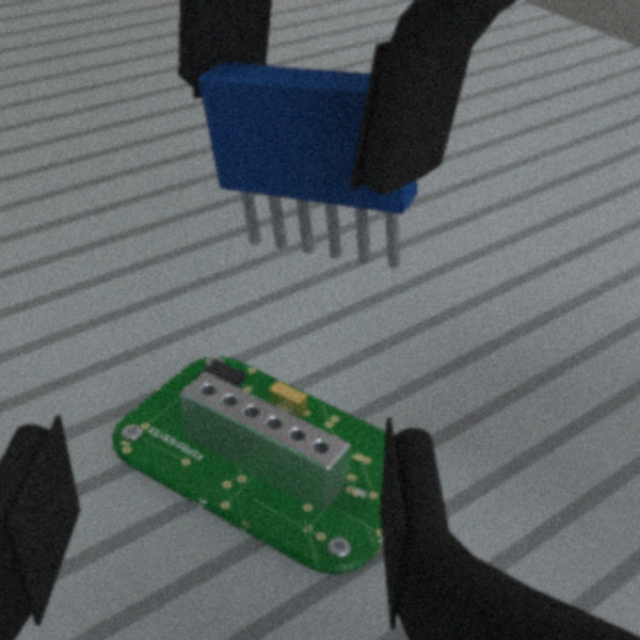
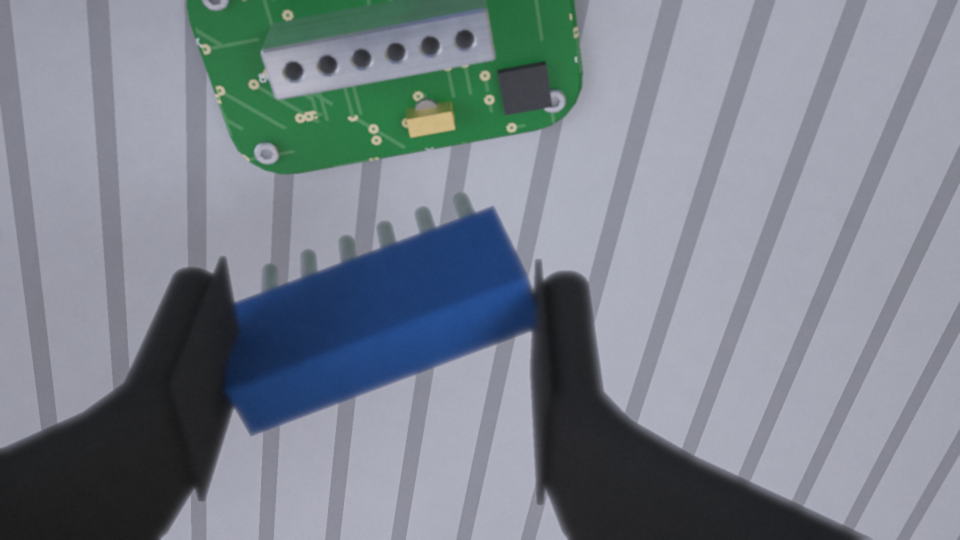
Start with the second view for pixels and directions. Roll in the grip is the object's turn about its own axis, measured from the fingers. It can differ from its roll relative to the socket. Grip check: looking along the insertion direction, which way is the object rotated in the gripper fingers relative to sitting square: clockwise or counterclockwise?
Counterclockwise
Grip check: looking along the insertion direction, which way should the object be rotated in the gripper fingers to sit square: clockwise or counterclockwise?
Clockwise
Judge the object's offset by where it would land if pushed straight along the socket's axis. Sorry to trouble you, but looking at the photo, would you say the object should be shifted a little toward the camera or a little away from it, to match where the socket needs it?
toward
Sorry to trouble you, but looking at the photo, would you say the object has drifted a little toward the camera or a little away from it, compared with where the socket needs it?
away
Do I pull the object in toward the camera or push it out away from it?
Pull it in toward the camera, 11.7 mm.
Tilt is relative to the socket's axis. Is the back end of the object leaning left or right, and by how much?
Right, 7°
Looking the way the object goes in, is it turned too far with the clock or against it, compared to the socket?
Against it
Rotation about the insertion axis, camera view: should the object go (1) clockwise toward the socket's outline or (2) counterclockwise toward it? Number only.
1
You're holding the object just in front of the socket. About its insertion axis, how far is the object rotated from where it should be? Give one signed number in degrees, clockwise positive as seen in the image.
-7°
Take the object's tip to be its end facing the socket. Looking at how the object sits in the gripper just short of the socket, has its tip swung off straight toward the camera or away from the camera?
Its tip has swung 7° away from the camera.
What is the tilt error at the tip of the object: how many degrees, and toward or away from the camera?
7° away from the camera
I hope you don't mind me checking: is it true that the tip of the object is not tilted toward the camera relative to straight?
Yes
